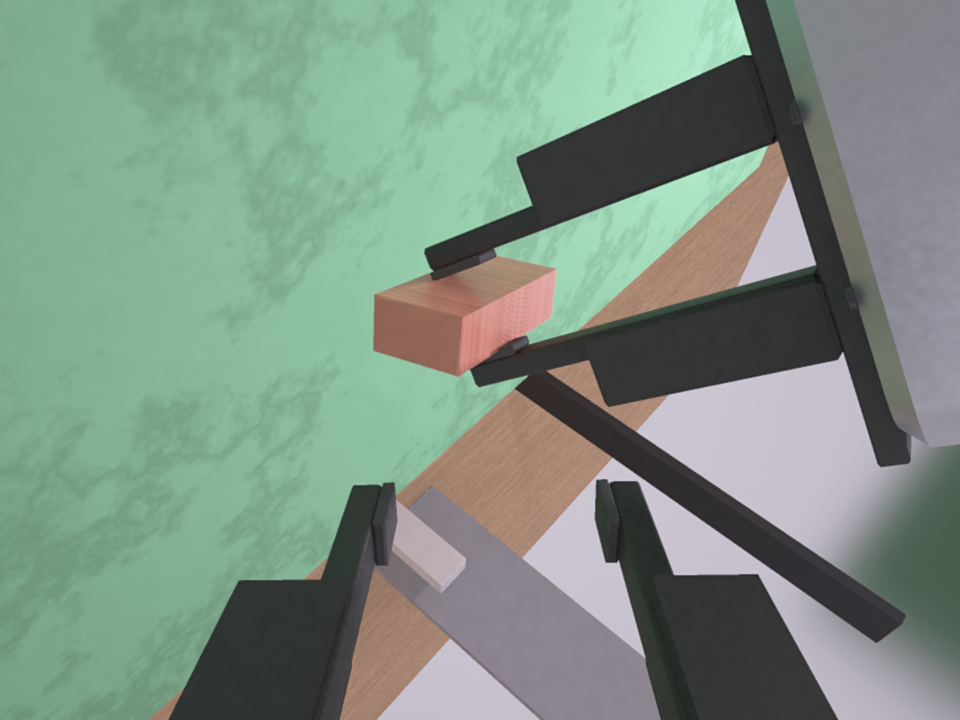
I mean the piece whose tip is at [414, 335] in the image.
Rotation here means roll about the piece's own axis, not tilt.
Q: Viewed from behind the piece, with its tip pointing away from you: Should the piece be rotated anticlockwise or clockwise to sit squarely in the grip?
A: Clockwise

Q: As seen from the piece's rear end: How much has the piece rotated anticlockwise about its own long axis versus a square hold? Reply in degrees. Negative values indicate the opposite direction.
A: 28.7

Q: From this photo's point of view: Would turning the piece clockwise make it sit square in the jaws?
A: No

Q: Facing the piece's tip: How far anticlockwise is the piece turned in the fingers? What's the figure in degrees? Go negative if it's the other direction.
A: -28.7
